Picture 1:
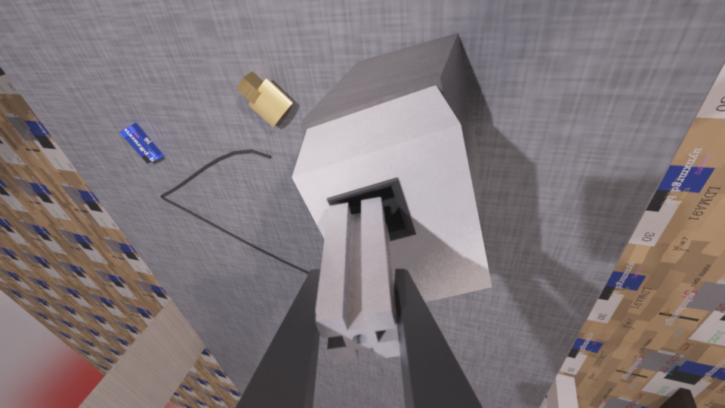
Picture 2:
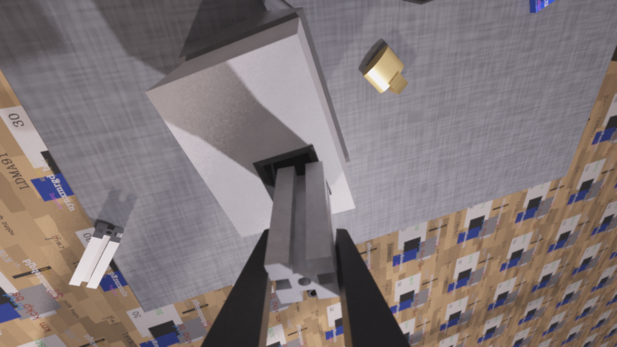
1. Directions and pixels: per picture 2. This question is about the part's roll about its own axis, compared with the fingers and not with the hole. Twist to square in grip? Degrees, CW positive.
+12°
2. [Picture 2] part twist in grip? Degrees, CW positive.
-12°
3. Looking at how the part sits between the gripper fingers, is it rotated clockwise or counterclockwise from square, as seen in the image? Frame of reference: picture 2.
Counterclockwise
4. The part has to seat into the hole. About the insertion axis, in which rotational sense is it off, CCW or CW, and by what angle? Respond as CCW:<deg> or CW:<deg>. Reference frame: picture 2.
CW:7
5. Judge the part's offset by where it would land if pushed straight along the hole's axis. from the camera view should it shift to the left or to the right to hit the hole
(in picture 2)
to the left
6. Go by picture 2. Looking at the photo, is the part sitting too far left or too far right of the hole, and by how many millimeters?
Too far right, 5.2 mm
